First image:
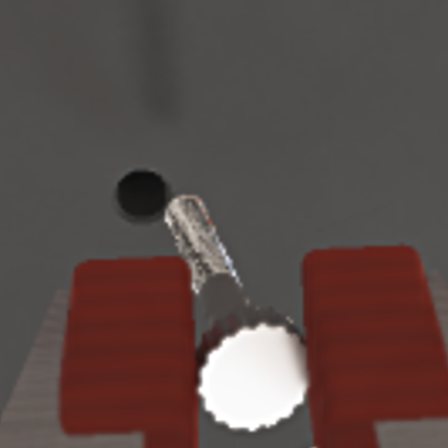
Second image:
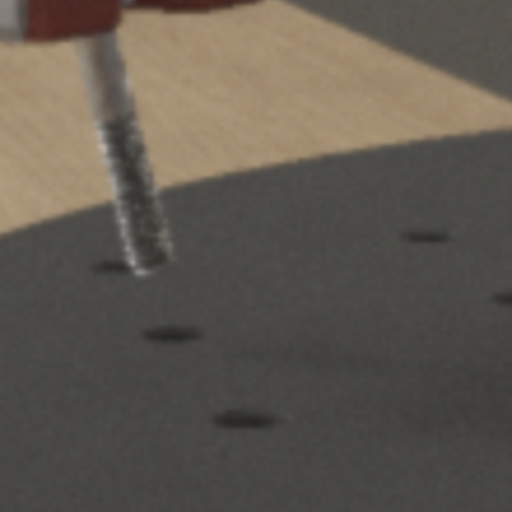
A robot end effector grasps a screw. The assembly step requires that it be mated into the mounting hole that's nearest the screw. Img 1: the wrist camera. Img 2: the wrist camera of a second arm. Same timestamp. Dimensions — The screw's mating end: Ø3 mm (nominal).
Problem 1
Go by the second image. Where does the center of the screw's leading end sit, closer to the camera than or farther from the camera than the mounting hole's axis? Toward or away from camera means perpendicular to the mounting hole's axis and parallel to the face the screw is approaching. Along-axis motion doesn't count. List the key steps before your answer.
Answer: The second image: tip at x=154, y=265, mounting hole at x=178, y=333
The first image: tip at x=184, y=211, mounting hole at x=141, y=196
Let g be the gap along the axis, d the offset away from the second image's camera, and s the offset to the right in the second image
s ≈ -1.3 mm
In the second image it looks 4.4 mm out along the axis: 0.98 g + 0.22 d = 4.4
In the first image it looks 3.3 mm across the axis (right is positive): -0.66 d - 0.75 s = 3.3
Solving: g = 5.3 mm, d = -3.5 mm
Answer: closer
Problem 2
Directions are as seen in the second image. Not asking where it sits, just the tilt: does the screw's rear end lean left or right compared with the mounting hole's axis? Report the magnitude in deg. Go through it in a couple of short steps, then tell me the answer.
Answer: Tip at x=154, y=265
10 mm back along its center line: x=116, y=121
If it were straight, that would be at x=143, y=113
The difference has a component of 27.2 px left
At about 15.49 px/mm, that's 27.2 / 15.49 = 1.8 mm
Its rear end leans asin(1.8 / 10) = 10° that way, so its tip points right
Answer: 10 degrees left
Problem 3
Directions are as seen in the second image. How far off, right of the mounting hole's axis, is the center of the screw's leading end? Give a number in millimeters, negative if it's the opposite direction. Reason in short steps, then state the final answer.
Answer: Tip at x=154, y=265, mounting hole at x=178, y=333
Gap along the axis ≈ 5.3 mm
Pushed straight in, it lands at x=159, y=346
Its miss has a component of 19.5 px left
Scale that way ≈ 15.24 px/mm
Offset = 19.5 / 15.24 = 1.3 mm
Answer: -1.3
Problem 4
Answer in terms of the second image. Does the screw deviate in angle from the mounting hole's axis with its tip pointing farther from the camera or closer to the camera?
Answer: farther
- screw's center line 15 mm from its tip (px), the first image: x=236, y=329
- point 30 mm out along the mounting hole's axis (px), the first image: x=126, y=446
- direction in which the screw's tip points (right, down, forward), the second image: [0.24, 0.95, 0.18]
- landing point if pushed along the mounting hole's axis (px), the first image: x=184, y=177
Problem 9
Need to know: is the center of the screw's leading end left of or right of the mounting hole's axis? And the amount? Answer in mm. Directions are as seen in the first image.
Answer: 3.3 mm right
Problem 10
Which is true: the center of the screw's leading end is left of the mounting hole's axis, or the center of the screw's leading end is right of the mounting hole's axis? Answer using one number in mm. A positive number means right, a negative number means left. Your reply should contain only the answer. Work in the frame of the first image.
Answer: 3.3
